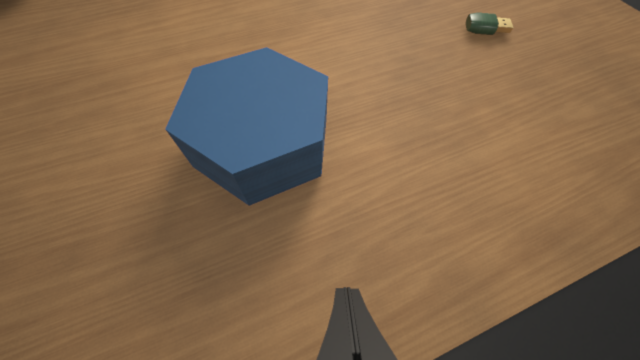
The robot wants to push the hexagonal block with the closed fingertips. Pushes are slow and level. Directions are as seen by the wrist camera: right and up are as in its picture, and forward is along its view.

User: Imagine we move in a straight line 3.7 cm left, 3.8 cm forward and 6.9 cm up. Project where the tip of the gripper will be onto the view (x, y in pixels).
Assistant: [263, 130]

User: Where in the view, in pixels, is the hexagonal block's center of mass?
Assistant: [258, 123]

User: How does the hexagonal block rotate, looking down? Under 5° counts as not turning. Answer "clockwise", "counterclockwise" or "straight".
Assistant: straight
